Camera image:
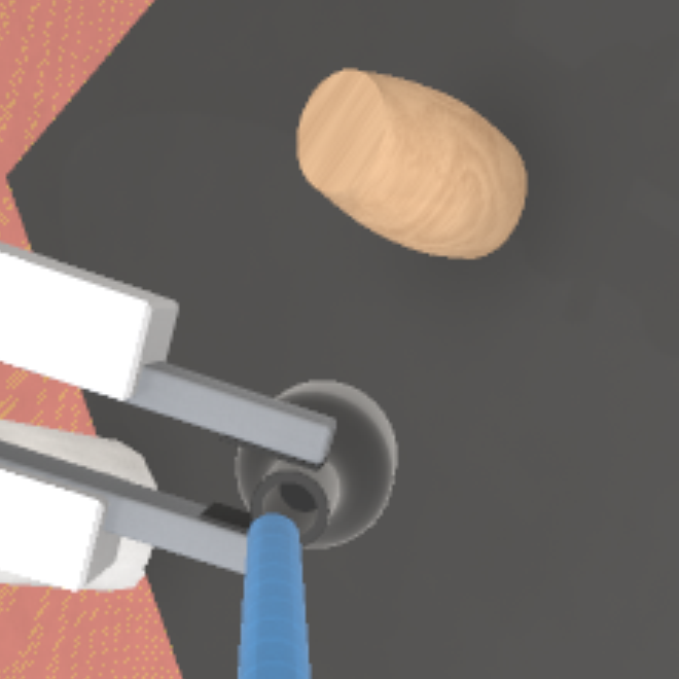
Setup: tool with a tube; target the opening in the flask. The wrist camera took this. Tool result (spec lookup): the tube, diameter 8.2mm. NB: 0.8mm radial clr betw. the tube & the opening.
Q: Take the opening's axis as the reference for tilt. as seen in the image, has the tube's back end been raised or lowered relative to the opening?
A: it's been lowered.
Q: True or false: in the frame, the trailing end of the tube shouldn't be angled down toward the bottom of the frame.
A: True
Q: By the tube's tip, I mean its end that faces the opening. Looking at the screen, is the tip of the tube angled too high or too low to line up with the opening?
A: Too high
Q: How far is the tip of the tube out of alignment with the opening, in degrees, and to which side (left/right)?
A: 6 degrees, left
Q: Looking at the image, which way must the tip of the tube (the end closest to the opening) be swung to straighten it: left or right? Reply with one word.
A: right
